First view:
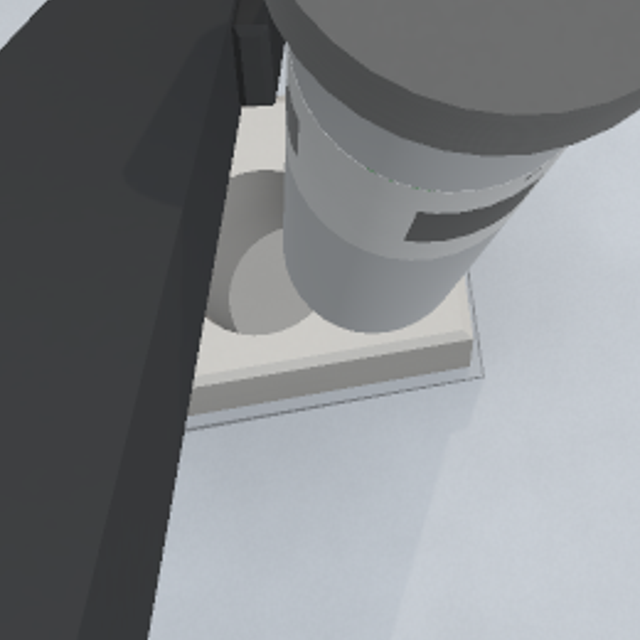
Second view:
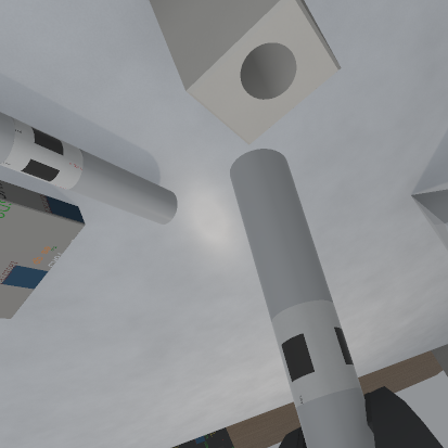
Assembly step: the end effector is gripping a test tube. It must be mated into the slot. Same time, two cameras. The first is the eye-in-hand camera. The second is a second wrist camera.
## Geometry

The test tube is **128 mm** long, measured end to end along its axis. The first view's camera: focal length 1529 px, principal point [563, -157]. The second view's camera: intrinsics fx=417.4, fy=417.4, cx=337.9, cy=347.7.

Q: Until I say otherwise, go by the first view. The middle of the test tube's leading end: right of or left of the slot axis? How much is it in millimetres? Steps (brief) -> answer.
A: Leading end at [375, 239], slot at [260, 250]
Gap along the axis ≈ 42.3 mm
Pushed straight in, it lands at [388, 280]
Its miss has a component of 129.2 px right
Scale that way ≈ 6.55 px/mm
Offset = 129.2 / 6.55 = 19.7 mm
=> right, 19.7 mm
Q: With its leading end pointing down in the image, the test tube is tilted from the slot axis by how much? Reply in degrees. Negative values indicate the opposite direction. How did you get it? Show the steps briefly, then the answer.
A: Leading end at [375, 239]
50 mm back along its center line: [404, 158]
If it were straight, that would be at [350, 164]
The difference has a component of 6.8 px up in the image
At about 10.21 px/mm, that's 6.8 / 10.21 = 0.7 mm
Its back end leans asin(0.7 / 50) = 1° that way, so its leading end points down in the image
=> 1
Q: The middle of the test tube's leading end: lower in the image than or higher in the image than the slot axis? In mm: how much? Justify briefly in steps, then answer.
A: Leading end at [375, 239], slot at [260, 250]
Gap along the axis ≈ 42.3 mm
Pushed straight in, it lands at [388, 280]
Its miss has a component of 28.2 px down in the image
Scale that way ≈ 6.71 px/mm
Offset = 28.2 / 6.71 = 4.2 mm
=> lower, 4.2 mm
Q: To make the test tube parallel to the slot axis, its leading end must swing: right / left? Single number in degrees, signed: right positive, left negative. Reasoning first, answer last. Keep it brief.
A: Leading end at [375, 239]
50 mm back along its center line: [404, 158]
If it were straight, that would be at [350, 164]
The difference has a component of 53.6 px right
At about 10.23 px/mm, that's 53.6 / 10.23 = 5.2 mm
Its back end leans asin(5.2 / 50) = 6° that way, so its leading end points left
=> 6
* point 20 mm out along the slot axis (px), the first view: [244, 231]
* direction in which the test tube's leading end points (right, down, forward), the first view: [-0.17, 0.39, 0.90]
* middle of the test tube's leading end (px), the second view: [258, 168]
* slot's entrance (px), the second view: [268, 72]
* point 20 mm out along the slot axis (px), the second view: [285, 107]
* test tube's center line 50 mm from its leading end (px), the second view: [293, 281]
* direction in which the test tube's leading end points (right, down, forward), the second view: [-0.30, -0.93, 0.23]
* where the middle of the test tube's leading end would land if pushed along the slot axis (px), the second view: [224, 91]
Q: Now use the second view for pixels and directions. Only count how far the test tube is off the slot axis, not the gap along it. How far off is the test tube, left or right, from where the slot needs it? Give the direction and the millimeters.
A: 20.1 mm left
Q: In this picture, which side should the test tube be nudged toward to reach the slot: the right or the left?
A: It should be nudged toward the right.
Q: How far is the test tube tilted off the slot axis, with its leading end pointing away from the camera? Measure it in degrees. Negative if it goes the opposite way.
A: -1
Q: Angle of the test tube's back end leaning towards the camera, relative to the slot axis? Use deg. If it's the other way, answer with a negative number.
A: -1
